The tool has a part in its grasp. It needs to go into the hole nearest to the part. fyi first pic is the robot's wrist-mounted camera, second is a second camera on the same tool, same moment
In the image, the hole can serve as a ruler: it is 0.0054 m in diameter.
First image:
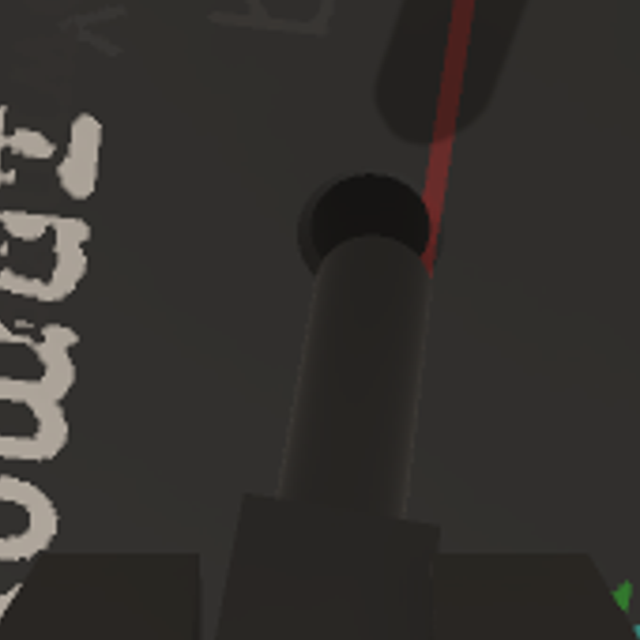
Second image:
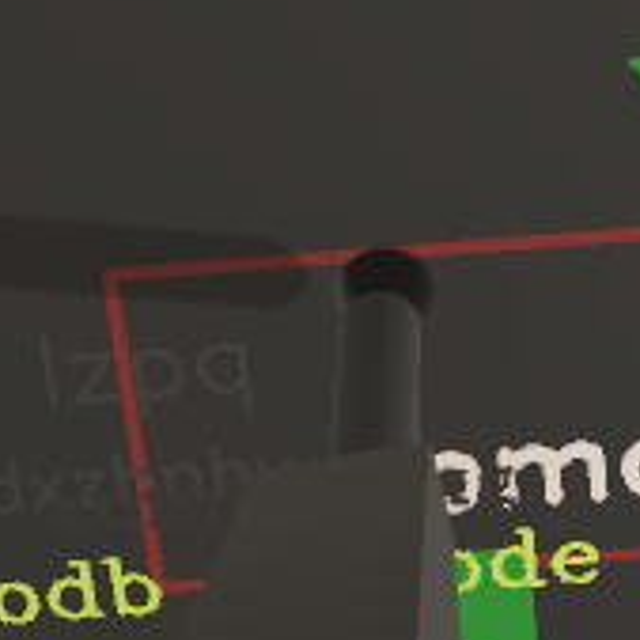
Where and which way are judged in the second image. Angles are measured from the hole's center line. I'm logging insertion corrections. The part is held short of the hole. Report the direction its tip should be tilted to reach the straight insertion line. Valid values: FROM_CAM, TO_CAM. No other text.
FROM_CAM
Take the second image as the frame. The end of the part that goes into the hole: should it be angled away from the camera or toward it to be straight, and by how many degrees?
Away from the camera, 4°
